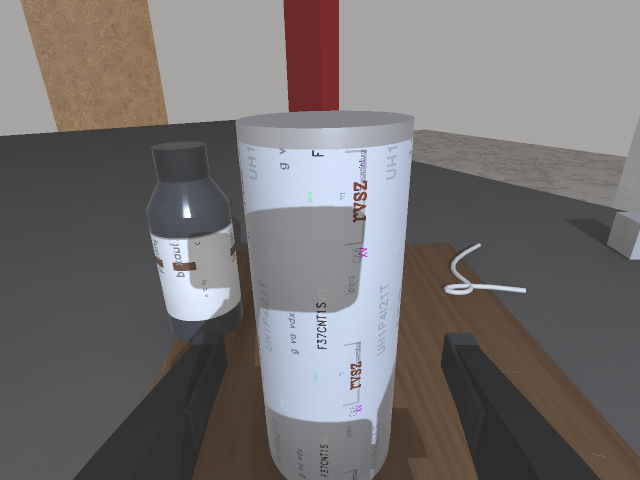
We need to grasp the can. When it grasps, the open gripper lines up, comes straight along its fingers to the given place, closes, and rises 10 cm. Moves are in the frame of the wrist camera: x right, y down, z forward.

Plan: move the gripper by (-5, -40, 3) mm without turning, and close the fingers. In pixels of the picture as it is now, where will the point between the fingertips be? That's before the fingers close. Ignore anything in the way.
(316, 218)

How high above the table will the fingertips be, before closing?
105 mm

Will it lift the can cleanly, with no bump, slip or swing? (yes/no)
yes

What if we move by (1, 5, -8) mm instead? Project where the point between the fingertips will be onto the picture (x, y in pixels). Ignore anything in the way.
(338, 377)

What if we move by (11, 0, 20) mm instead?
(361, 333)

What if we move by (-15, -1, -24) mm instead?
(275, 374)
